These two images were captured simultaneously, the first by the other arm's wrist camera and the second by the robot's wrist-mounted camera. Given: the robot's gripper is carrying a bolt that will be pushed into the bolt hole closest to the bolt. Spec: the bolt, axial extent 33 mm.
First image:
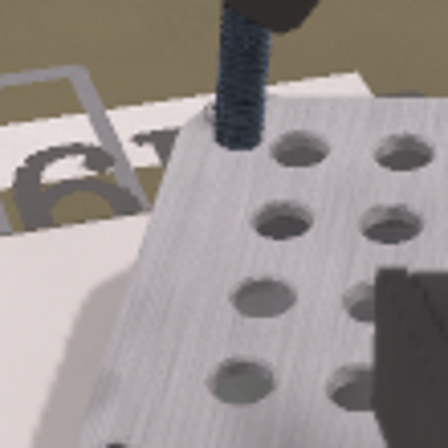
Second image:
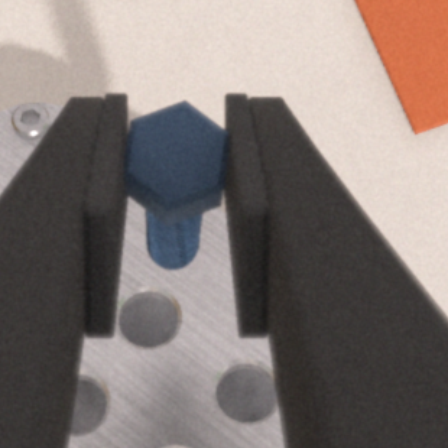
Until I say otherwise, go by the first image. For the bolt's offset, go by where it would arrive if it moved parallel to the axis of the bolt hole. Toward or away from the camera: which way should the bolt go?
Toward the camera

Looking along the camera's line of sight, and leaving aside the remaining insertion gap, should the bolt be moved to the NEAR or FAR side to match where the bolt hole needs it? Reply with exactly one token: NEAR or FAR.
NEAR

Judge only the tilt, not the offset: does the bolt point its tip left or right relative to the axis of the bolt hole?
Left

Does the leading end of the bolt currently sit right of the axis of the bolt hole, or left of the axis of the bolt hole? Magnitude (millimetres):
Left, 1.2 mm

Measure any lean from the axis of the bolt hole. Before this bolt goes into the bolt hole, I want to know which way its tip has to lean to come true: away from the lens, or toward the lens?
Away from the lens

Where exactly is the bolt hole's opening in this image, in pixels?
(263, 295)

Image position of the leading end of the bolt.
(237, 139)

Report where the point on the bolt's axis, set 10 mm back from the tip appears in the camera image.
(243, 64)

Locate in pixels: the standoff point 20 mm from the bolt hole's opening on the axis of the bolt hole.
(250, 164)

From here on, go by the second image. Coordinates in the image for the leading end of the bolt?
(172, 245)

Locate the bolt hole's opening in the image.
(148, 317)

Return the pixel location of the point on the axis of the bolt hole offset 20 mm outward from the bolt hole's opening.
(145, 250)

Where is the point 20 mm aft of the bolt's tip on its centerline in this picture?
(174, 193)

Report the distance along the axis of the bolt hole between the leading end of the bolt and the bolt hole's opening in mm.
21.7 mm

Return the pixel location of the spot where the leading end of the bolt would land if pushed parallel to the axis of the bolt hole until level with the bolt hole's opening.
(173, 318)

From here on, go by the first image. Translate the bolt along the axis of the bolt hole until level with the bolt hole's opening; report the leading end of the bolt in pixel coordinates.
(252, 282)
